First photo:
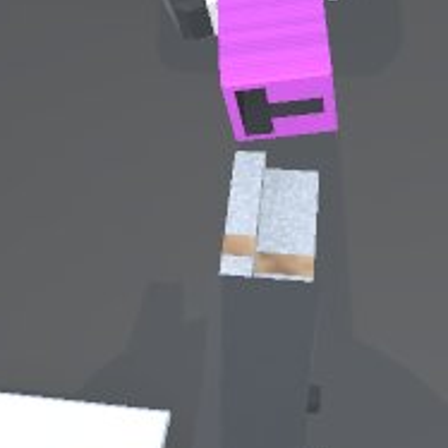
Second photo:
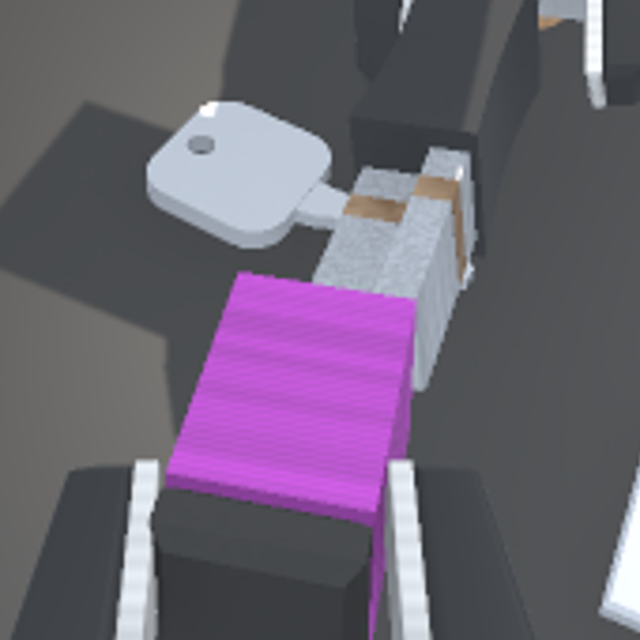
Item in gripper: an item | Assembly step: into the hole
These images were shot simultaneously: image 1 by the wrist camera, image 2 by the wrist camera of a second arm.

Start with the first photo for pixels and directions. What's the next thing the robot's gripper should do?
Tilt the item's tail end 8.0° right and 5.2° away from the camera, pivoting on its tip. Twist it 6.0° counterclockwise, as seen from its tail end. Move the item 1.2 mm right and 5.0 mm toward the camera. Then slide it straight in.
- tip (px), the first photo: [277, 176]
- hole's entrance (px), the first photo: [281, 109]
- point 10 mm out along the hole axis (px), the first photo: [287, 179]
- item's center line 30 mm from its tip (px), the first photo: [256, 411]
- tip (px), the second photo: [358, 338]
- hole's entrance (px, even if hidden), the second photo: [326, 349]
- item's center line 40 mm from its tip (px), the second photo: [473, 48]
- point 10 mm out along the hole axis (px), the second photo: [349, 262]
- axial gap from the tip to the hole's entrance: 6.7 mm
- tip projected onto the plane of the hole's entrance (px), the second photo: [343, 399]
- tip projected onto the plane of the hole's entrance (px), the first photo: [274, 131]
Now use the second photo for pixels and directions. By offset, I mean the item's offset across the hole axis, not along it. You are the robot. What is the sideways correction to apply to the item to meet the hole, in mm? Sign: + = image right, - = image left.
-2.2 mm
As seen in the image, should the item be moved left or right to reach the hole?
Left
